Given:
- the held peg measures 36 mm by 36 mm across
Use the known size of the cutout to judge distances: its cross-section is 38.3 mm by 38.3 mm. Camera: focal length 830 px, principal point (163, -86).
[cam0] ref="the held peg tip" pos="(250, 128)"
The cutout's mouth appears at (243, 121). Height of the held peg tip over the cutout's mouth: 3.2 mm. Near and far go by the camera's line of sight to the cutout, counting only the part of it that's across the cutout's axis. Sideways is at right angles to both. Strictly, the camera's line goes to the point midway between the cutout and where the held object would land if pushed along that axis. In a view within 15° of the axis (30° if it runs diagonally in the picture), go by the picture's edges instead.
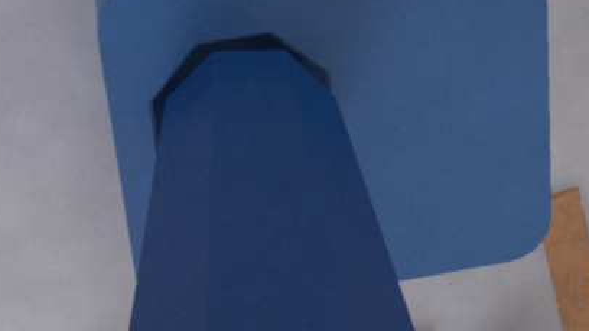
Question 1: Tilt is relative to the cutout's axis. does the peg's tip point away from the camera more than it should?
yes

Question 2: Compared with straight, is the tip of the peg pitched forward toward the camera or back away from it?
The tip is pitched back away from the camera.

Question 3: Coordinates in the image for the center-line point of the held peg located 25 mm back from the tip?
(255, 186)

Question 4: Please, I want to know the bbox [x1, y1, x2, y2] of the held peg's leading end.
[172, 53, 329, 199]

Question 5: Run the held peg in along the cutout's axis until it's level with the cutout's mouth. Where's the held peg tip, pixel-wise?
(248, 121)
